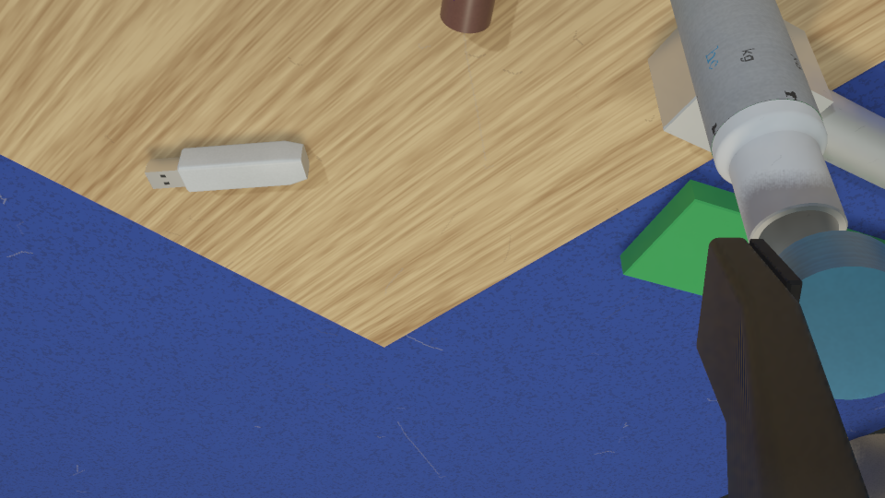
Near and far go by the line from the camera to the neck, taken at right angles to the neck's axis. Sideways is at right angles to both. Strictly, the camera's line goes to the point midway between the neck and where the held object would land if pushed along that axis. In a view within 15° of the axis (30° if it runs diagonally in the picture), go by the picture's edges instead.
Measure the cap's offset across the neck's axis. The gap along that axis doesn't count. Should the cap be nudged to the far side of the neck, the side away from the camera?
Yes
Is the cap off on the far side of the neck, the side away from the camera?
No
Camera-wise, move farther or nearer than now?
Farther
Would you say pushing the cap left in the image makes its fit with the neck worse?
No
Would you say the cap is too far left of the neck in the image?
No
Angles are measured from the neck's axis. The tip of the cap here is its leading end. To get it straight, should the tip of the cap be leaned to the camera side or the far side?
Lean it 31° to the camera side.
